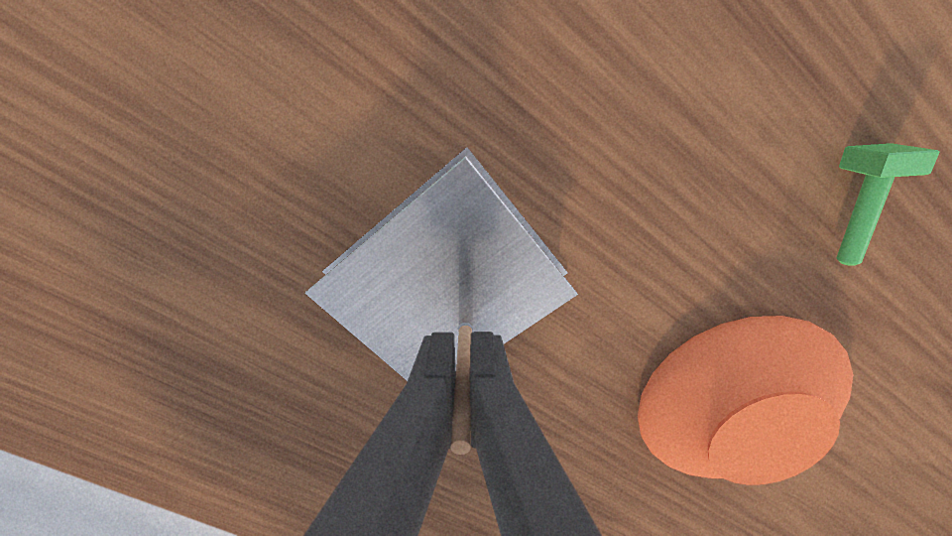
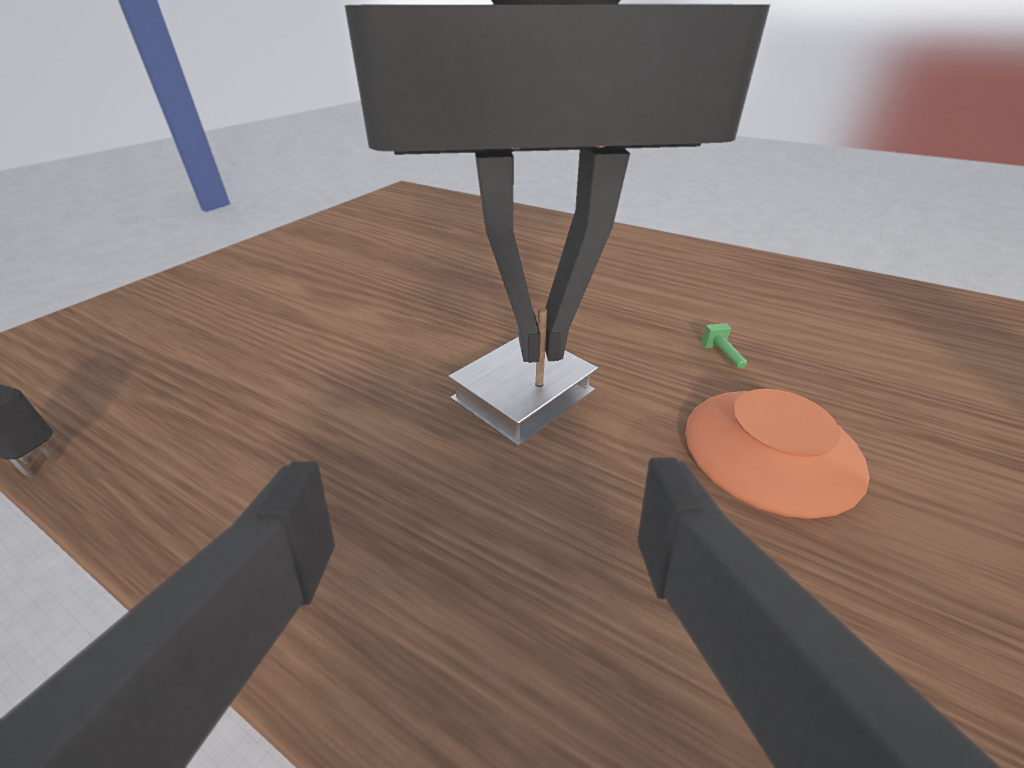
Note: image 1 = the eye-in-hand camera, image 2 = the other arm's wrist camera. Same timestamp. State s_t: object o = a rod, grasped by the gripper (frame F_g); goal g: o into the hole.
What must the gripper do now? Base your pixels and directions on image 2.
It's lined up and straight, so guide it straight in.
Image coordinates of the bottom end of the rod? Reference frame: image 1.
[465, 331]
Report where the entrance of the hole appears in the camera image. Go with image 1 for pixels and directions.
[465, 328]
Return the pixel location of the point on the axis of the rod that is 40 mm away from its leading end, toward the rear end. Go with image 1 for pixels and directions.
[461, 416]
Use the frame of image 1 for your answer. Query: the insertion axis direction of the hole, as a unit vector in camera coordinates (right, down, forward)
[-0.02, -0.43, 0.90]
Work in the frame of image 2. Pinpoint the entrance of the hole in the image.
[539, 384]
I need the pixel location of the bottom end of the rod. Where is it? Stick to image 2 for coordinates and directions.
[539, 382]
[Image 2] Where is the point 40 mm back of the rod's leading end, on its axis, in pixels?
[542, 325]
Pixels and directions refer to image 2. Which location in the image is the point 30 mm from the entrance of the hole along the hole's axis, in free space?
[541, 343]
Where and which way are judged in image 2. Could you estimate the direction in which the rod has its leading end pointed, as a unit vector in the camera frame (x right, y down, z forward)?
[0.00, 0.78, 0.62]
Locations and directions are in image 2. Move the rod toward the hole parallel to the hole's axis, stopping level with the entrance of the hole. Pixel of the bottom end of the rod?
[539, 384]
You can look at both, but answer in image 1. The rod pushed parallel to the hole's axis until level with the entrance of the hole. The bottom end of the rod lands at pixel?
[465, 328]
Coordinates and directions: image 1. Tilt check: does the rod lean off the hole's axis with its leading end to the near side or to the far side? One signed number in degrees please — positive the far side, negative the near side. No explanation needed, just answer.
-0.1
